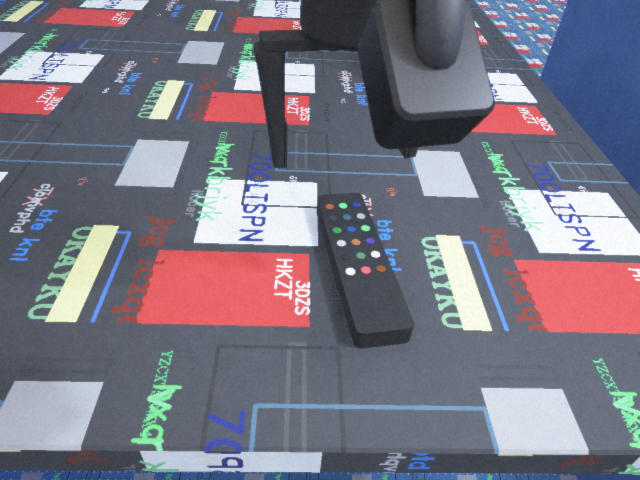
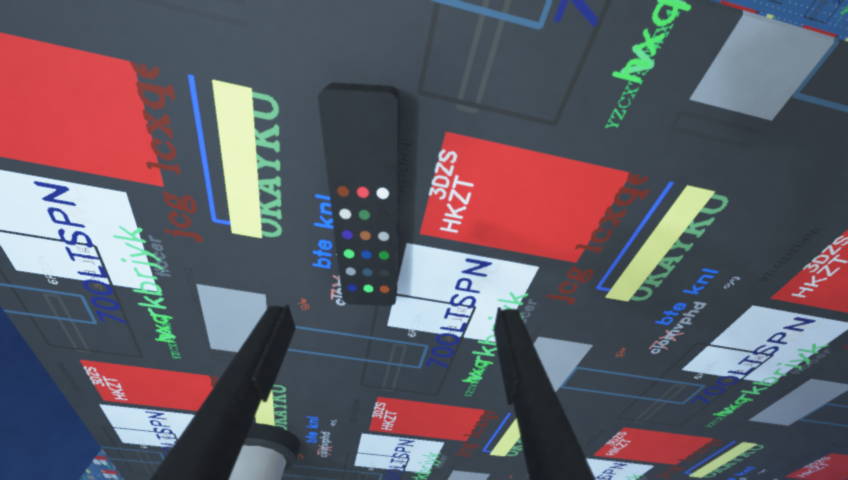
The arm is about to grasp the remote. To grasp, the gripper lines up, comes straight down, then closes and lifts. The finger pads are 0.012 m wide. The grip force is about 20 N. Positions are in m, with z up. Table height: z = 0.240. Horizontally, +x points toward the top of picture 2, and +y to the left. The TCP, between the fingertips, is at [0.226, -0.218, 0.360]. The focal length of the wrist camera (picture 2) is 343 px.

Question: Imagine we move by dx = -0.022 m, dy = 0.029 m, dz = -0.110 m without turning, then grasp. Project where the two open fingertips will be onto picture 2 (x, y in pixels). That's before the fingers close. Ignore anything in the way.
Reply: [309, 210] and [418, 211]

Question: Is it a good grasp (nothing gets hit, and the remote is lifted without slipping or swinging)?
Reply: Yes

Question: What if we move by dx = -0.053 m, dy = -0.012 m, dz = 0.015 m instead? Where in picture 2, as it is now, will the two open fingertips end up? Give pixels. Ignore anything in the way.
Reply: [338, 433] and [515, 435]

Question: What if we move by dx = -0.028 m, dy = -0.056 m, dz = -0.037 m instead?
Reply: [443, 298] and [590, 299]

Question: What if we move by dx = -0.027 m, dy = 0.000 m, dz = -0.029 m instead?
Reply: [325, 308] and [478, 310]

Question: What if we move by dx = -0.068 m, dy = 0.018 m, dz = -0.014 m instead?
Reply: [294, 387] and [437, 388]
